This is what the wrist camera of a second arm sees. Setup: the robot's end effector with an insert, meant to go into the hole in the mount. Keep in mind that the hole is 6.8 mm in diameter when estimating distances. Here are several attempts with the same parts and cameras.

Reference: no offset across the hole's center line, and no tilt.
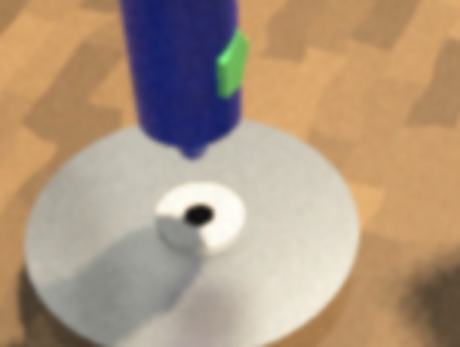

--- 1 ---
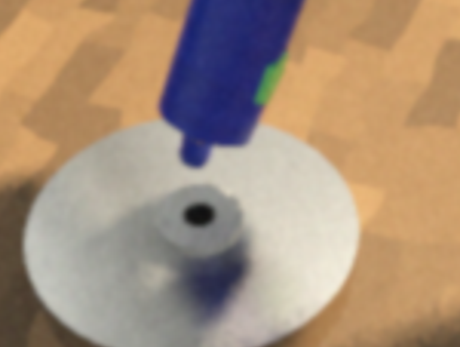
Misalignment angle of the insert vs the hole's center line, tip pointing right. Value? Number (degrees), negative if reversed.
-22.4
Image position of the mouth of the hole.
x=199, y=214
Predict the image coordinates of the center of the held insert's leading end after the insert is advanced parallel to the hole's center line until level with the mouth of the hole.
x=195, y=201

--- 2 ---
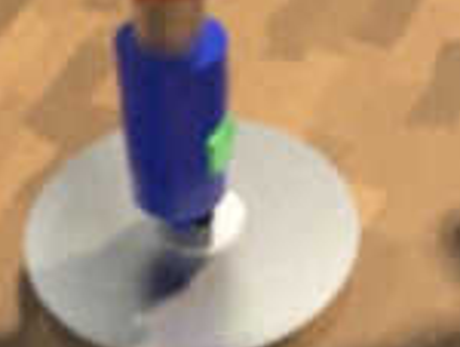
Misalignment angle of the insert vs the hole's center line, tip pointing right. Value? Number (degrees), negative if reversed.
-2.7
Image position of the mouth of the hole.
x=199, y=214
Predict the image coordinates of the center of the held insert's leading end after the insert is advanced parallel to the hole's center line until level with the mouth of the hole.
x=180, y=225

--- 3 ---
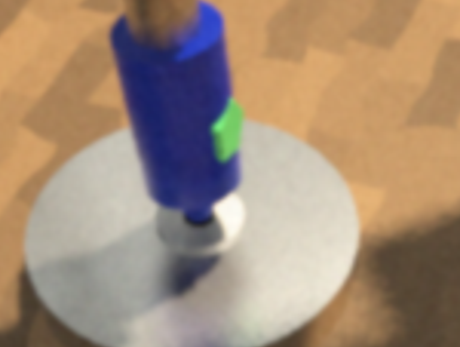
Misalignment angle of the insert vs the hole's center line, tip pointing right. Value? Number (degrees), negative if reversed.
+3.6
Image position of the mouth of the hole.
x=199, y=214
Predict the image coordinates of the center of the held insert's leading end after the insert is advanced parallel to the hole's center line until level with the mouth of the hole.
x=200, y=222

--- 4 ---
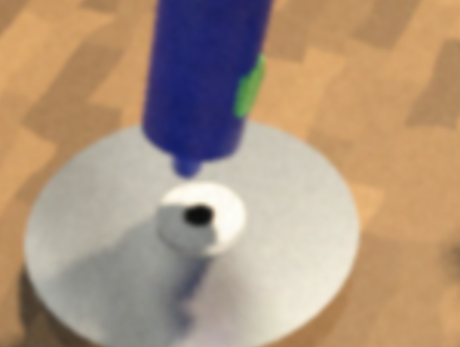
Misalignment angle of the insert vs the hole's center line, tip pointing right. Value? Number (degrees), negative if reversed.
-13.2
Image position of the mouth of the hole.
x=199, y=214
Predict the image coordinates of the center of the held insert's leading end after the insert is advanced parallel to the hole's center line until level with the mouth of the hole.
x=190, y=215

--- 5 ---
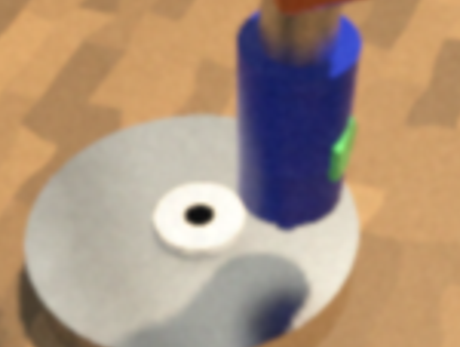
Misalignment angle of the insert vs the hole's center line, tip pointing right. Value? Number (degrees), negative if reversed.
-2.1
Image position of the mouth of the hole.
x=199, y=214
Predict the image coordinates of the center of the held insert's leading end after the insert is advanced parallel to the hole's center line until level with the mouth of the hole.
x=286, y=251

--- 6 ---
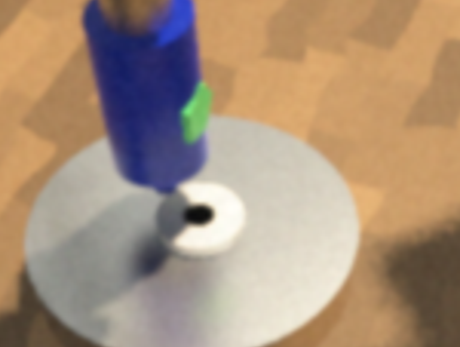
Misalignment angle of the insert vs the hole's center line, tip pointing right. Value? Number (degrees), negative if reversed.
+1.1
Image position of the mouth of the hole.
x=199, y=214
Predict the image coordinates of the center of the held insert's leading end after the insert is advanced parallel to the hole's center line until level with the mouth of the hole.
x=167, y=197

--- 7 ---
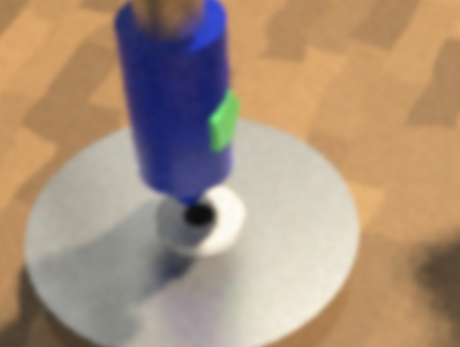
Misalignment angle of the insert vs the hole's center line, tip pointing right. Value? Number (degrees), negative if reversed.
-0.1
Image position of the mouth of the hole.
x=199, y=214
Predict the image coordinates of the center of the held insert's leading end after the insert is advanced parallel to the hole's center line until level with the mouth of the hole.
x=189, y=204
